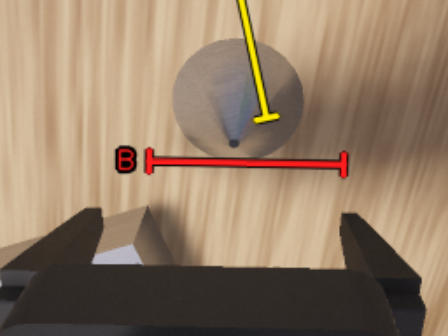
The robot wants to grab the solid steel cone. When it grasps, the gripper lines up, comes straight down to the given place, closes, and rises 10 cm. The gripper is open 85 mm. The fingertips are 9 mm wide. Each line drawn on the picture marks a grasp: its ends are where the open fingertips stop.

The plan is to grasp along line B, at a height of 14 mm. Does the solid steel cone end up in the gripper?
No.
